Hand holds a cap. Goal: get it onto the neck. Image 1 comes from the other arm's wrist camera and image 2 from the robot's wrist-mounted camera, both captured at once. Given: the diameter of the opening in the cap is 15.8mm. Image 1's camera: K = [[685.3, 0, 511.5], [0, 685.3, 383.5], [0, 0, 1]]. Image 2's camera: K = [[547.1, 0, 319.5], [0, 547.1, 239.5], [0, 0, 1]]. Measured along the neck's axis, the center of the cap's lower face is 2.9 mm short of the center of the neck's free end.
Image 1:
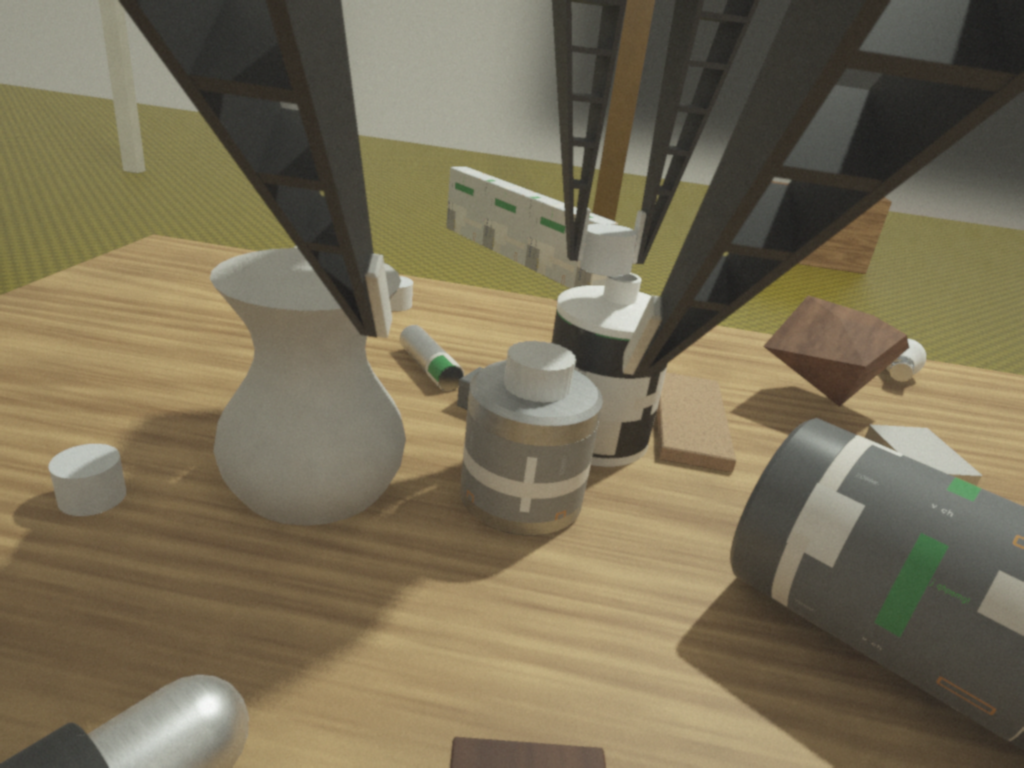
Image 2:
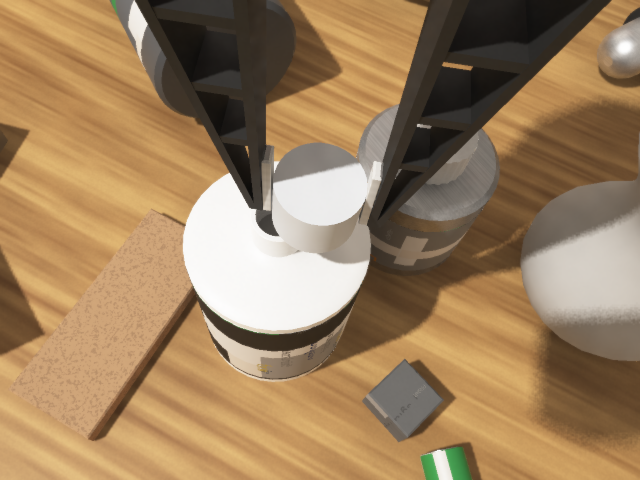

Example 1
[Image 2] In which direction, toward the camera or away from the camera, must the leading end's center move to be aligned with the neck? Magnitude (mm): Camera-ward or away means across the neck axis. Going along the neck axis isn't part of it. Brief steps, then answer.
Image 2: leading end at [314, 214], neck at [278, 215]
Image 1: leading end at [605, 268], neck at [623, 276]
Let g be the gap along the axis, d the offset away from image 2's camera, and s the offset to the right in image 2
s ≈ 8.5 mm
In image 2 it looks 0.4 mm out along the axis: 0.48 g + 0.88 d - 0.06 s = 0.4
In image 1 it looks 1.8 mm out along the axis: 0.96 g - 0.26 d - 0.13 s = 1.8
Solving: g = 2.9 mm, d = -0.5 mm
Answer: Away, 0.5 mm

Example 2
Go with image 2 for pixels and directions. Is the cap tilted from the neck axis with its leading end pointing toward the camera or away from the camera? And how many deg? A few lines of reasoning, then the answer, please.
If it were straight, the cap would be seen about 29° from end-on
It's seen about 27° from end-on
Its back end leans 29 - 27 = 2° toward the camera, so its leading end points away from the camera
Answer: Away, 2 degrees

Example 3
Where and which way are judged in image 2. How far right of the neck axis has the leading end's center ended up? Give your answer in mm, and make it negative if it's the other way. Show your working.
Leading end at [314, 214], neck at [278, 215]
Gap along the axis ≈ 2.9 mm
Pushed straight on, it lands at [313, 220]
Its miss has a component of 34.9 px right
Scale that way ≈ 4.09 px/mm
Offset = 34.9 / 4.09 = 8.5 mm
Answer: 8.5

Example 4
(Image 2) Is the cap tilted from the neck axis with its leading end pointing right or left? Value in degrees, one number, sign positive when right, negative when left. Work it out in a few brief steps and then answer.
Leading end at [314, 214]
10 mm back along its center line: [318, 194]
If it were straight, that would be at [317, 193]
The difference has a component of 1.0 px right
At about 4.47 px/mm, that's 1.0 / 4.47 = 0.2 mm
Its back end leans asin(0.2 / 10) = 1° that way, so its leading end points left
Answer: -1
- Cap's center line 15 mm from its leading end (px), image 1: [610, 231]
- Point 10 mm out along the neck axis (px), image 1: [628, 252]
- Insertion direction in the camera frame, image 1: [-0.11, 0.88, 0.46]
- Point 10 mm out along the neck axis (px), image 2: [279, 194]
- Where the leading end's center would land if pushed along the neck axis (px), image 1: [603, 275]

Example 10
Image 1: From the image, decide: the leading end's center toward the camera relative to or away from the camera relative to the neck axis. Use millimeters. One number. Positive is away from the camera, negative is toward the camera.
-3.3

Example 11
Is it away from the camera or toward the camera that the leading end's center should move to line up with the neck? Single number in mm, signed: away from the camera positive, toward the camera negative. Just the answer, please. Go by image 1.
3.3
